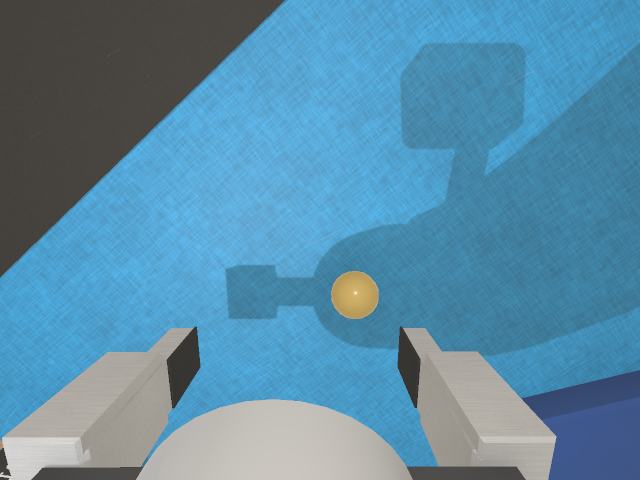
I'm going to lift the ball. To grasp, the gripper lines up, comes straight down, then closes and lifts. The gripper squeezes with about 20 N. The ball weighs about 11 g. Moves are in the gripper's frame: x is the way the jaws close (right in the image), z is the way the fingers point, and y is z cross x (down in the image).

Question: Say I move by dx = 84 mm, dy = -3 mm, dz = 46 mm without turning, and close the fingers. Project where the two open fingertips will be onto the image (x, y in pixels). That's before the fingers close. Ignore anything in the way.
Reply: [348, 305] and [503, 305]

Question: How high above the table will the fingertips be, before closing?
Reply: 19 mm

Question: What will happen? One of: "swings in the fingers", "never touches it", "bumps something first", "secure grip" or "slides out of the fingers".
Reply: bumps something first
